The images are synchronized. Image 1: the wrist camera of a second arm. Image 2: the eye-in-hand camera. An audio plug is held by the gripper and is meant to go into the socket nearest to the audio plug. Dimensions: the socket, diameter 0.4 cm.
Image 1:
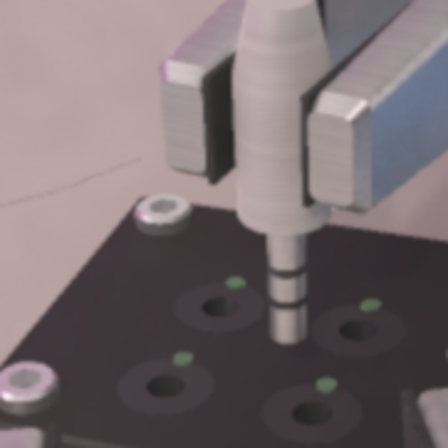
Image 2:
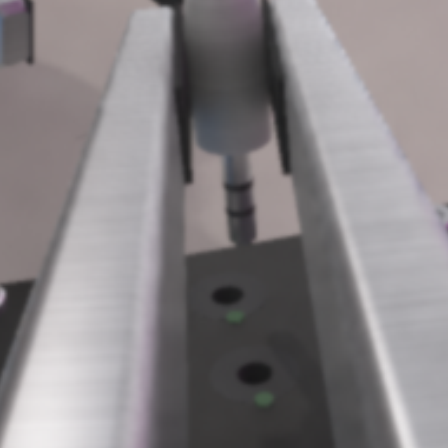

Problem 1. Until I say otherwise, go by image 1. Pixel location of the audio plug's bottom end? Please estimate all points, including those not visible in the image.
(288, 337)

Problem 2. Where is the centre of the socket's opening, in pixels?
(311, 413)

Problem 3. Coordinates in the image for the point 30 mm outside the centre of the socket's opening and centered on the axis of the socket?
(307, 140)

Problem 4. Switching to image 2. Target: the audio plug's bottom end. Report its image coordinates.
(243, 240)

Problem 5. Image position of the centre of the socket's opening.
(227, 295)

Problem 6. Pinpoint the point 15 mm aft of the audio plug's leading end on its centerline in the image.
(233, 128)

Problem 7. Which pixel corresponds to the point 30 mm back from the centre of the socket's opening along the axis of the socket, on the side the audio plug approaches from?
(205, 75)

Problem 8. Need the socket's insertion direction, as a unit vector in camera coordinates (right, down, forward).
[0.10, 0.95, 0.31]

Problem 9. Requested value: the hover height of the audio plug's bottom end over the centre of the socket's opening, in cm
0.81

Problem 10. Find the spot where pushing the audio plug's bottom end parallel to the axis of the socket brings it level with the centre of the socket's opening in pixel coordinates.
(248, 294)

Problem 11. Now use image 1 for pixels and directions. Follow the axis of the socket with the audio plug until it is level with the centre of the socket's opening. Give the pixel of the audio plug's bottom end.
(290, 406)

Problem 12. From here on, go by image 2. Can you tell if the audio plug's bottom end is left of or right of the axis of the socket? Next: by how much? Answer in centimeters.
0.25 cm right

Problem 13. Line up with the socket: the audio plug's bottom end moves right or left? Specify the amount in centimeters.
0.25 cm left

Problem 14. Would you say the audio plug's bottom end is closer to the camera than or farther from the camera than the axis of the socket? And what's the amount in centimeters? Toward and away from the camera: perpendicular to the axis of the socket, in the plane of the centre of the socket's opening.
0.02 cm closer

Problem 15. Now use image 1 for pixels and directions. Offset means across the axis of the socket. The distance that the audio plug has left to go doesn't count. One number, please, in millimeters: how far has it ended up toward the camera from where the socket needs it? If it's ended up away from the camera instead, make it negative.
-1.3 mm

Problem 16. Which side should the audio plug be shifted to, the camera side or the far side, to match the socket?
The camera side, 1.3 mm.

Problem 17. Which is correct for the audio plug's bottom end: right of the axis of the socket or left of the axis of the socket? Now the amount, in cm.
0.21 cm left
